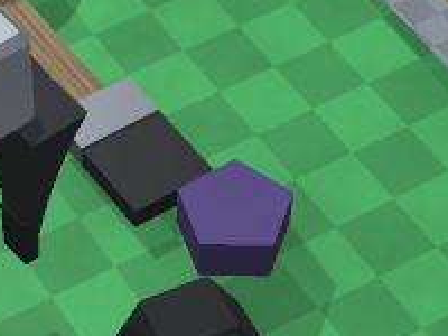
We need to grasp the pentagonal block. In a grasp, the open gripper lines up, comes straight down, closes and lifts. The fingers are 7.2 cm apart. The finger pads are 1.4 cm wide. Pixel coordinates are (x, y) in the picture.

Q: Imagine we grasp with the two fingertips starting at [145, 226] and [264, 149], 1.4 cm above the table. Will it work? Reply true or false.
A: true
